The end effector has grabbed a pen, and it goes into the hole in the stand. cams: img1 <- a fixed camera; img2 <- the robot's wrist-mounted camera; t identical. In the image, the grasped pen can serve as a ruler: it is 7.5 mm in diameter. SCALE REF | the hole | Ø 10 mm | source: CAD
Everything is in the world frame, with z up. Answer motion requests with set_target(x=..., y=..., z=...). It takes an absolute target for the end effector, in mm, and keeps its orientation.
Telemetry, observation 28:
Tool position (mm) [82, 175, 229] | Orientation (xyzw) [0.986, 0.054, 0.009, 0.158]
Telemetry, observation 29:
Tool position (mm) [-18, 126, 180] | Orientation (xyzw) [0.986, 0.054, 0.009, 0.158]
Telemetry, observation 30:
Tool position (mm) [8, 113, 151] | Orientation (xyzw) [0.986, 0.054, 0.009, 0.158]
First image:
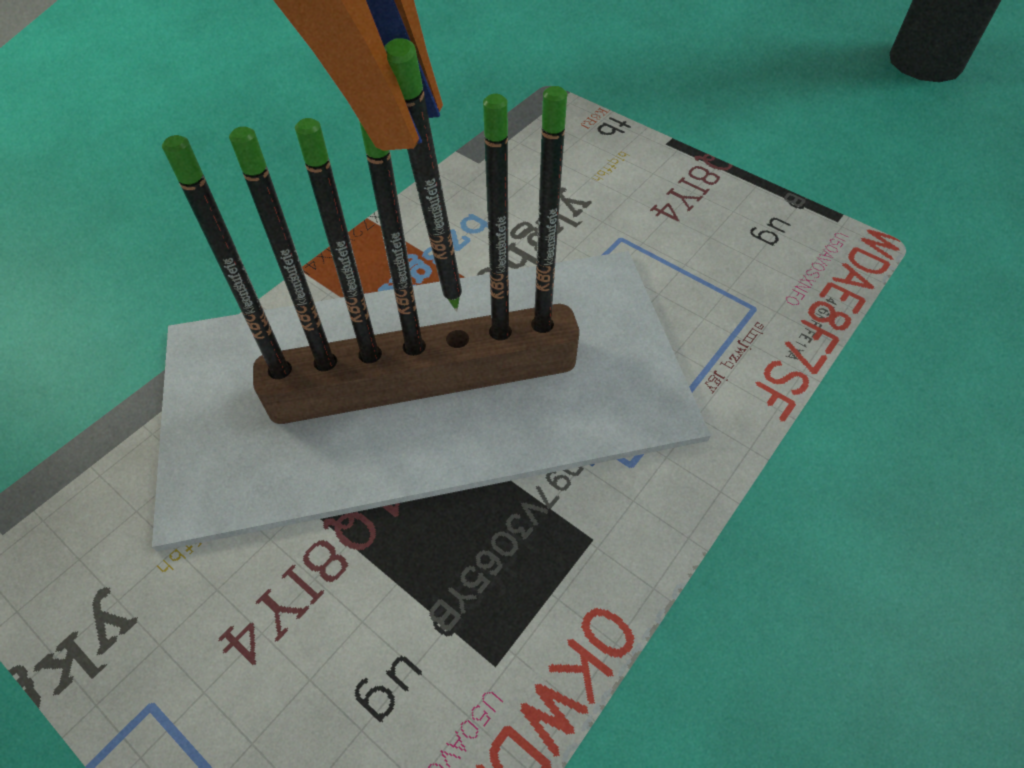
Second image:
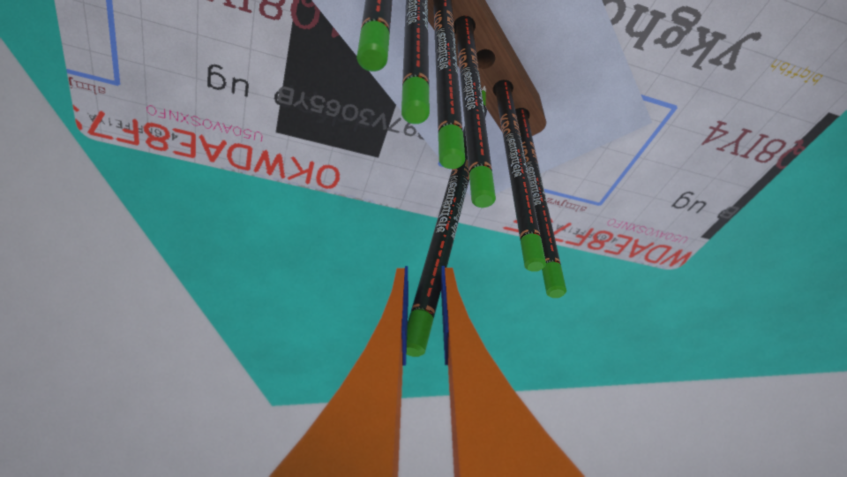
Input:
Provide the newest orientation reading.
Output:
[0.986, 0.054, 0.009, 0.158]
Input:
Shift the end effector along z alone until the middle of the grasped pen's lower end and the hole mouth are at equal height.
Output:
set_target(x=8, y=113, z=130)
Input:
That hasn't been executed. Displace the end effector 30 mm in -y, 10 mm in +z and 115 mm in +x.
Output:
set_target(x=123, y=83, z=161)
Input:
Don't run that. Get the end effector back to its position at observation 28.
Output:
set_target(x=82, y=175, z=229)
